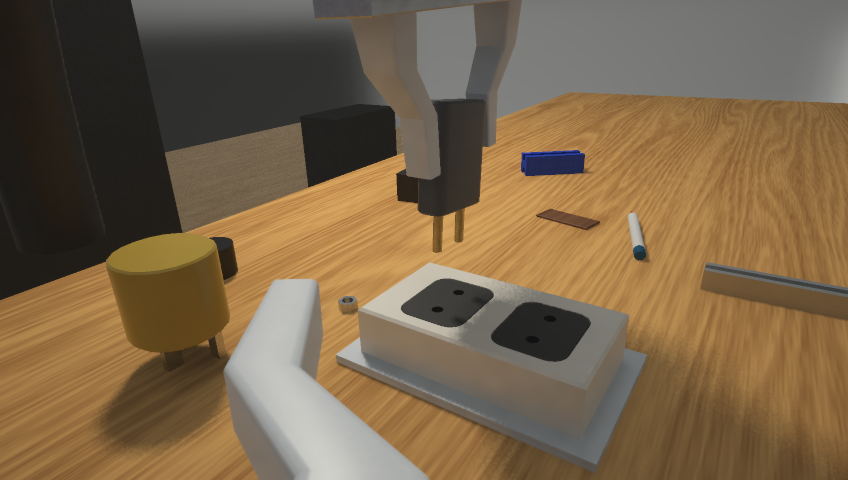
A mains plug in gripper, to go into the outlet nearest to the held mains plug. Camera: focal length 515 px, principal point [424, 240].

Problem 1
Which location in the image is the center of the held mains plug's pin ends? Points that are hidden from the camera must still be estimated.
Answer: [448, 246]
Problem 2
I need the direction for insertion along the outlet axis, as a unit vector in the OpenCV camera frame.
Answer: [0.03, 0.92, 0.38]
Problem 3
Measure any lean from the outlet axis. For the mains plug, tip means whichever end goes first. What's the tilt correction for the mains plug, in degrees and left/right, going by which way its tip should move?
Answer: 2.9° right
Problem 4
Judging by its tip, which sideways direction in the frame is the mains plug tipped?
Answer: Left
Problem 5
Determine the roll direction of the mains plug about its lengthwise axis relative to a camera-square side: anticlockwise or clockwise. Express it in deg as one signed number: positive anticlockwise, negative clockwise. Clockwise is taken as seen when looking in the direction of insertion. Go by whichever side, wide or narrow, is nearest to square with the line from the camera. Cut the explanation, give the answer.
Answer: -30.8
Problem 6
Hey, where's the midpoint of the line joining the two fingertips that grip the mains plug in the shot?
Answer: [454, 158]
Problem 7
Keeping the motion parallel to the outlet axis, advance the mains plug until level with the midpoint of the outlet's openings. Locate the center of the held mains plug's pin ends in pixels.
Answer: [448, 293]
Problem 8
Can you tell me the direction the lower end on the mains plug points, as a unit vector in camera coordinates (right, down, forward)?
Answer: [-0.03, 0.95, 0.30]
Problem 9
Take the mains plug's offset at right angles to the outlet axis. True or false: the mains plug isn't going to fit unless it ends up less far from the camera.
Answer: True
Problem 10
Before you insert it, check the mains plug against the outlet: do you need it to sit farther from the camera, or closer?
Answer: Closer
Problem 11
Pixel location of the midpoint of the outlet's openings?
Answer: [448, 300]
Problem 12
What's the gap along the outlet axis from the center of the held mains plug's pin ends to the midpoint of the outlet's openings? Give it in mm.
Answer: 24.9 mm
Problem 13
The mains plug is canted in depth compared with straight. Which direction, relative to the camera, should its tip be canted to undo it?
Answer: Away from the camera
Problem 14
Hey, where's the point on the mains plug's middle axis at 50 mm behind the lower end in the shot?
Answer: [452, 137]
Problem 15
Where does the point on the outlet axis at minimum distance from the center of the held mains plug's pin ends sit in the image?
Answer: [447, 252]
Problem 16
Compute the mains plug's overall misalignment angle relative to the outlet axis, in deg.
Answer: 5.9°
